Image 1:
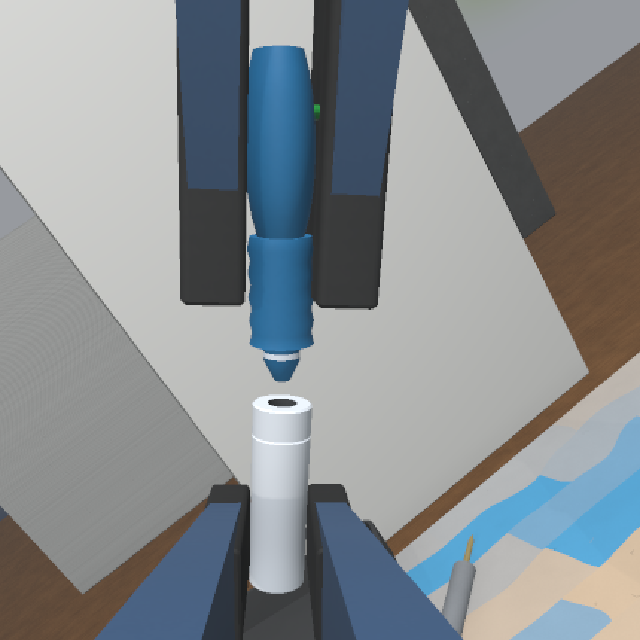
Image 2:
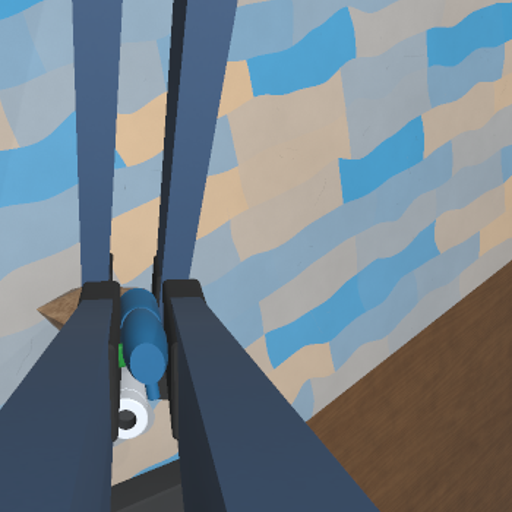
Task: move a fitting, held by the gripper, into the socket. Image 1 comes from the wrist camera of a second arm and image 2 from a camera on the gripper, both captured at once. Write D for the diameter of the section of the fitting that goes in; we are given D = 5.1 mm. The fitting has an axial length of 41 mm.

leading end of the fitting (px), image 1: (282, 379)
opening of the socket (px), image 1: (282, 402)
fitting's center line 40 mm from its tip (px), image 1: (278, 62)
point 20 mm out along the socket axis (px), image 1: (285, 301)
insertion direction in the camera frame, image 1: [-0.04, 0.94, 0.35]
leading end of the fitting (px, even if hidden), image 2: (136, 300)
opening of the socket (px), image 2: (125, 419)
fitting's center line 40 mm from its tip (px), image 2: (146, 361)
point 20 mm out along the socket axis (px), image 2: (124, 458)
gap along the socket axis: 15 mm
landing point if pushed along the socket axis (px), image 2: (136, 283)
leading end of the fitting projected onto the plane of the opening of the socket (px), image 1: (278, 476)

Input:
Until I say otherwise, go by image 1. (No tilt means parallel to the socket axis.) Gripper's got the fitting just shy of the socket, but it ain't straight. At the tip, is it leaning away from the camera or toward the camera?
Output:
Away

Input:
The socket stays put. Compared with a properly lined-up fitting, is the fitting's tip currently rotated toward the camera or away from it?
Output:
The tip is rotated 1.7° away from the camera.

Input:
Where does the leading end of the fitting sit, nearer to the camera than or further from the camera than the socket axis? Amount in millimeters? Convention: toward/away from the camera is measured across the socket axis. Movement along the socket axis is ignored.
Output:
nearer, 38 mm

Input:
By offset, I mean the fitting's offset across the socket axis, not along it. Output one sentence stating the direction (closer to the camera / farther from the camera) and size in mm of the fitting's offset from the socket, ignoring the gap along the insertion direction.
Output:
The fitting is 38 mm closer to the camera.

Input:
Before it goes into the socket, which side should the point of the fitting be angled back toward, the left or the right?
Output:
It should be angled back toward the left.

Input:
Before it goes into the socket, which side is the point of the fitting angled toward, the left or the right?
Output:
It's angled toward the right.

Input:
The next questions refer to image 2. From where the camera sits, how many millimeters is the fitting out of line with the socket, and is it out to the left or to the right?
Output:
2 mm, to the right

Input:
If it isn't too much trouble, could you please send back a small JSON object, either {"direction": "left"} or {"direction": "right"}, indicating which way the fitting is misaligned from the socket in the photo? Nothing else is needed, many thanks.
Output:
{"direction": "right"}

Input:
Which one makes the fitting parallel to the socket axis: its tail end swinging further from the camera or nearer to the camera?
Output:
further

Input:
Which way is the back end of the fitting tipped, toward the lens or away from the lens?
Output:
Toward the lens
